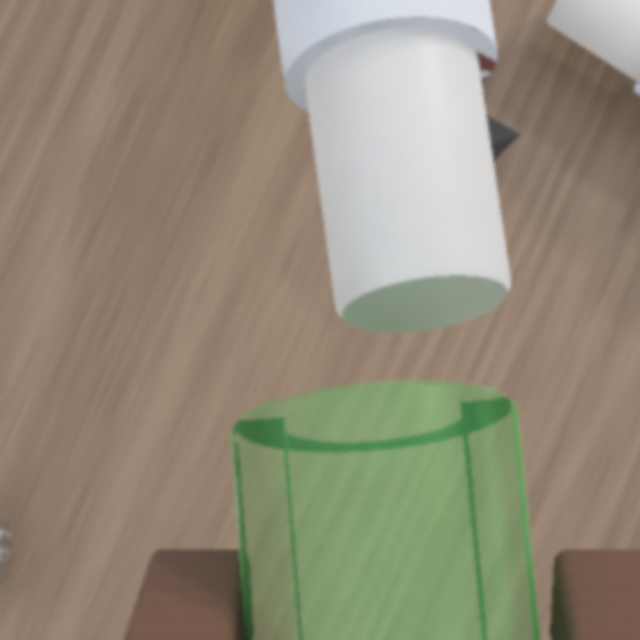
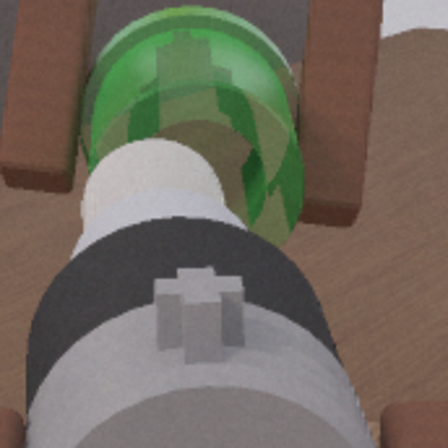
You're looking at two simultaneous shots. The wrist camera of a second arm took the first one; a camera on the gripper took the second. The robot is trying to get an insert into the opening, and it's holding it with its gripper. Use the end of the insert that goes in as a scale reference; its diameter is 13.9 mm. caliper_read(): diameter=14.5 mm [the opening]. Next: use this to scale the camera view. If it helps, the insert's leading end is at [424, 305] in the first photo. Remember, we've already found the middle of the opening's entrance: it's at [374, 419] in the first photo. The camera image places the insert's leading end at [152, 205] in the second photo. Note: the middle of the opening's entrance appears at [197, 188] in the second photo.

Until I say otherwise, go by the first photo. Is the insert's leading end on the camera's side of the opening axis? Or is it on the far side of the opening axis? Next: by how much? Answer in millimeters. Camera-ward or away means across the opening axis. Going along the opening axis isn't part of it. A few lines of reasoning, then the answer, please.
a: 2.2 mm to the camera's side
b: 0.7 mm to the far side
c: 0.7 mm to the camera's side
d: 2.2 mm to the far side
The first photo: tip at [424, 305], opening at [374, 419]
The second photo: tip at [152, 205], opening at [197, 188]
Let g be the gap along the axis, d the offset away from the first photo's camera, and s the offset to the right in the first photo
s ≈ 4.7 mm
In the first photo it looks 8.5 mm out along the axis: 0.97 g - 0.24 d + 0.01 s = 8.5
In the second photo it looks 1.3 mm out along the axis: 0.34 g + 0.92 d - 0.2 s = 1.3
Solving: g = 8.5 mm, d = -0.7 mm
Answer: c
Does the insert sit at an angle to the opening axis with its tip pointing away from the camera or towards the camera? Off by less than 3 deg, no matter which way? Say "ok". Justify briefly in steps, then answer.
Tip at [424, 305]
20 mm back along its center line: [390, 65]
If it were straight, that would be at [402, 64]
The difference has a component of 0.9 px towards the camera
At about 6.05 px/mm, that's 0.9 / 6.05 = 0.1 mm
Its rear end leans asin(0.1 / 20) = 0° that way
Answer: ok
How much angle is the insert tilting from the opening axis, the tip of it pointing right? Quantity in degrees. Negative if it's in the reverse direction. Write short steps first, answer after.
Tip at [424, 305]
20 mm back along its center line: [390, 65]
If it were straight, that would be at [402, 64]
The difference has a component of 12.4 px left
At about 12.47 px/mm, that's 12.4 / 12.47 = 1.0 mm
Its rear end leans asin(1.0 / 20) = 3° that way, so its tip points right
Answer: 3
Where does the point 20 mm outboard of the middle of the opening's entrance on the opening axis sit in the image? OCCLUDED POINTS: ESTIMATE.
[353, 176]
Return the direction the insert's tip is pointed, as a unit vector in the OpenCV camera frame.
[0.14, 0.98, -0.11]
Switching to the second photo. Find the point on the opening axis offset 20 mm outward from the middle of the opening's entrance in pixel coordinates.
[203, 260]
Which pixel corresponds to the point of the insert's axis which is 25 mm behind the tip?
[169, 306]
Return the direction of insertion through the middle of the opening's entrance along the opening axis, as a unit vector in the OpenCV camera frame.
[-0.04, -0.49, 0.87]
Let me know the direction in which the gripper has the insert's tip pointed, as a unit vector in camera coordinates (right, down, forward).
[-0.09, -0.49, 0.87]
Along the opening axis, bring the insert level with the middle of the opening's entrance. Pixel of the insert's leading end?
[152, 176]
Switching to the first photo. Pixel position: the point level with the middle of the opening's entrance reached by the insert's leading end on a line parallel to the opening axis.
[434, 411]
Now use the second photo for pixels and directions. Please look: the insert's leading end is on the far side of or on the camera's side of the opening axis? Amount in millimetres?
1.5 mm to the camera's side
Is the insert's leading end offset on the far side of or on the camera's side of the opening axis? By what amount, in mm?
1.5 mm to the camera's side
